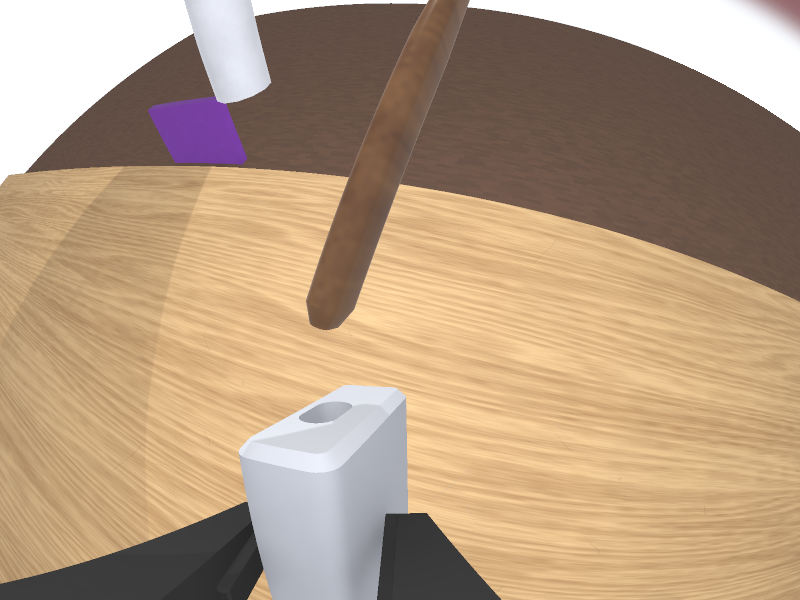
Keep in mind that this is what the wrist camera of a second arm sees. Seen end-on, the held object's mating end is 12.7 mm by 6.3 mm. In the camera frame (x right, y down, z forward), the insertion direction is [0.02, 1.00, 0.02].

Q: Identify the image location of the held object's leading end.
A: (324, 324)

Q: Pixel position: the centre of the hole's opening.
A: (326, 411)

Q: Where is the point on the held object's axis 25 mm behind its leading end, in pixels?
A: (370, 194)

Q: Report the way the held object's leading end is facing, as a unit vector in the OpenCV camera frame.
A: [-0.34, 0.93, 0.14]

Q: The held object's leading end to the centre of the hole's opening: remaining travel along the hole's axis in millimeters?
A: 16 mm

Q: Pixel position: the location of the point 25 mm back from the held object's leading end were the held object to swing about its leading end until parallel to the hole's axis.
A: (323, 191)

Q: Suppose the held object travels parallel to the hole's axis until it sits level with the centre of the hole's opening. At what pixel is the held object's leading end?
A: (328, 410)

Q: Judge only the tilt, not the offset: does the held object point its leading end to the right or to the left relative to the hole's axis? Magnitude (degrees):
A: 19 degrees left

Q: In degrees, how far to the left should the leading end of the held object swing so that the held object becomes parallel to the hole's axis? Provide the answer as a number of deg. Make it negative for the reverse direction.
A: -19

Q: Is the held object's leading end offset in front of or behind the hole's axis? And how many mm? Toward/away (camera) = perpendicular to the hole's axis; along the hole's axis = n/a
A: 0 mm

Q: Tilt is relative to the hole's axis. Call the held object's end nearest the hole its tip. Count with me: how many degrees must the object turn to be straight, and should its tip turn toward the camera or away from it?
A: 12 degrees, toward the camera.
